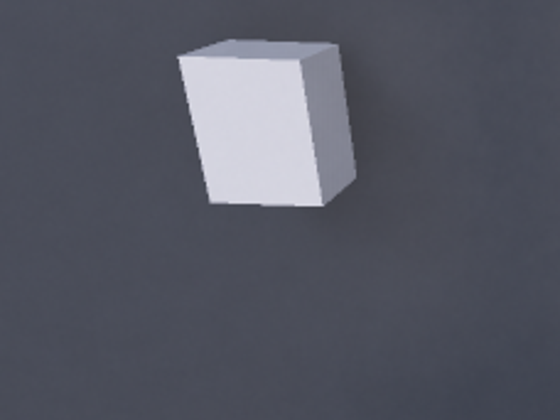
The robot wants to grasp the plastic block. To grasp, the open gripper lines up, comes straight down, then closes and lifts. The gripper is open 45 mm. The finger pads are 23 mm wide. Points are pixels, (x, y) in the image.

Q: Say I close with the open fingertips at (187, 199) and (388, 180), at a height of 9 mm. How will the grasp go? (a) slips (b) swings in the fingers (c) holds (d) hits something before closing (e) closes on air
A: c
